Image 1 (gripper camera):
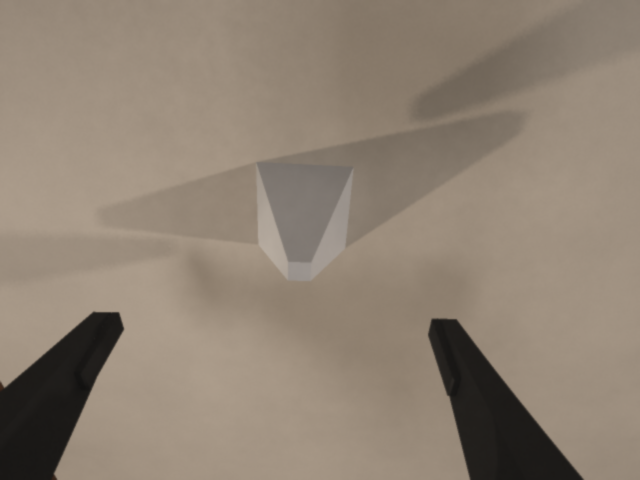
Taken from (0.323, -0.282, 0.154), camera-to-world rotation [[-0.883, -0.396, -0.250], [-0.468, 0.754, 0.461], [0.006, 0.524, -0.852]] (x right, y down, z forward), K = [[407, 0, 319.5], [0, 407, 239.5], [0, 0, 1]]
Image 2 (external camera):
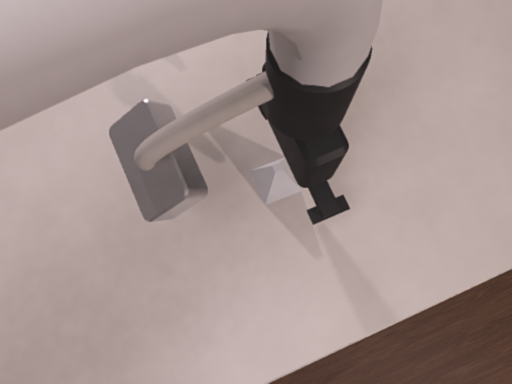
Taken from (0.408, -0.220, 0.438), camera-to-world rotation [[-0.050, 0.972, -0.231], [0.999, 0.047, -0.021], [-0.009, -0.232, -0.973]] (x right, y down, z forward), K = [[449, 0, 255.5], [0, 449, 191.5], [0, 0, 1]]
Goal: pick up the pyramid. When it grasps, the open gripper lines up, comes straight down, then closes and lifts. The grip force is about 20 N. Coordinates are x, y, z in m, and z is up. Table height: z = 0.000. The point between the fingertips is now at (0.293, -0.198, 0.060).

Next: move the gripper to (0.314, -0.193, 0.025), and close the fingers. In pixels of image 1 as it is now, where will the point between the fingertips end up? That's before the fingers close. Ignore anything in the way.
(227, 247)

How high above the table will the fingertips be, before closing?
0.025 m

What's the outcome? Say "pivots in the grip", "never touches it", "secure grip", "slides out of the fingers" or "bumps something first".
secure grip

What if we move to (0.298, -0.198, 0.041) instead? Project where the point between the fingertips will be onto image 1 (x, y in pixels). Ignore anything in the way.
(268, 279)

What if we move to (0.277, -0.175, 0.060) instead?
(290, 382)
